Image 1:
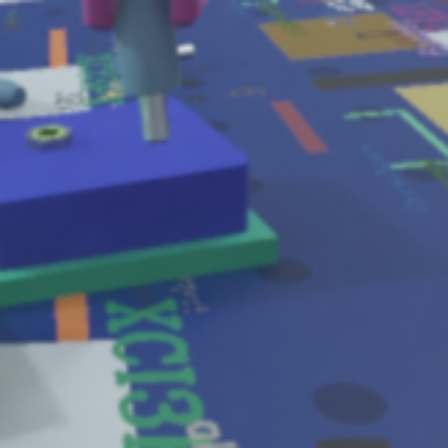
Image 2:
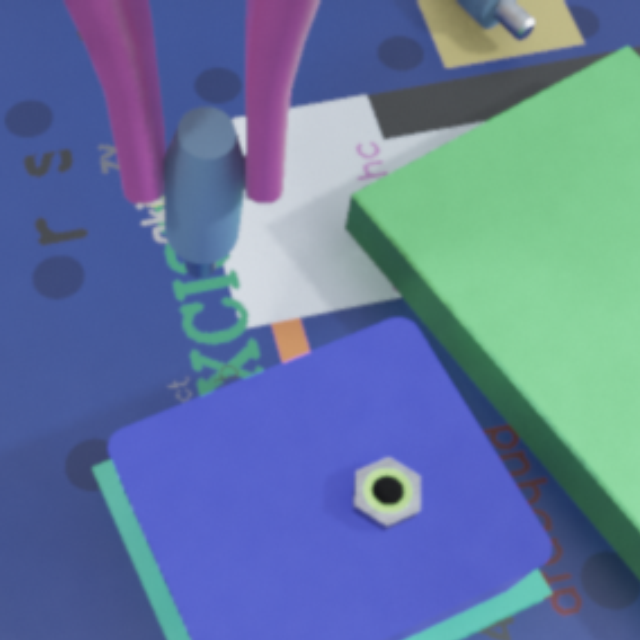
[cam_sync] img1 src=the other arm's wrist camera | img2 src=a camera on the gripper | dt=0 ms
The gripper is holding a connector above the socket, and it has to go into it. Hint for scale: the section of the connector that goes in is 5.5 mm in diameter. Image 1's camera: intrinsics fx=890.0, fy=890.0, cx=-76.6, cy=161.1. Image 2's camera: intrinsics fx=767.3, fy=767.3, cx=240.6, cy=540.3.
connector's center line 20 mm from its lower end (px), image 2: (203, 194)
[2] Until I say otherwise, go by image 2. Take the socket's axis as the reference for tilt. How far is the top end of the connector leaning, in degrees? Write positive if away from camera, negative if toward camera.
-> -8°
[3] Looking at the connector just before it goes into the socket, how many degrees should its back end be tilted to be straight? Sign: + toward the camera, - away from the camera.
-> -8°
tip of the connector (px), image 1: (157, 141)
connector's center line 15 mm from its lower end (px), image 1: (149, 69)
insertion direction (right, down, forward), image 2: [0.00, 0.32, 0.95]
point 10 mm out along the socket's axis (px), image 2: (399, 466)
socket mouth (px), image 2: (387, 490)
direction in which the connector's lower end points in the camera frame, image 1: [0.16, 0.97, 0.20]
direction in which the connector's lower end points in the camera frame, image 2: [-0.08, 0.18, 0.98]
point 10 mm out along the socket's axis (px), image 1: (45, 96)
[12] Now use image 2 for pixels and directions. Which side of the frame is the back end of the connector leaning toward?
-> Right
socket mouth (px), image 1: (48, 132)
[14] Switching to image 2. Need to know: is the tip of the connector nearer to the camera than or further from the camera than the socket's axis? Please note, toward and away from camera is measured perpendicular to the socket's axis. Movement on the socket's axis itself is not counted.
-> further
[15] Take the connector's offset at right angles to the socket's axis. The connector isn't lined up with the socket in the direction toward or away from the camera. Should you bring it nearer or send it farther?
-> Nearer
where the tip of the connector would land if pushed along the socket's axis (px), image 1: (159, 194)
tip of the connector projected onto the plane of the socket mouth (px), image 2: (203, 308)
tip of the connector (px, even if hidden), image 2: (200, 266)
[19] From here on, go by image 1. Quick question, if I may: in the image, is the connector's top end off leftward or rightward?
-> It is off 3° leftward.
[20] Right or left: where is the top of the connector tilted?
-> left
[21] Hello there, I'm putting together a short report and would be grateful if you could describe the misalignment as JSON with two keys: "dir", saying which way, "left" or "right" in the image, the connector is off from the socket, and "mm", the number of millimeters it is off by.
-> {"dir": "right", "mm": 24.4}
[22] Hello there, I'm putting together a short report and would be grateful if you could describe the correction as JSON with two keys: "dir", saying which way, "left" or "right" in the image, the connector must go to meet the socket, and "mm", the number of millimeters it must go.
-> {"dir": "left", "mm": 24.4}
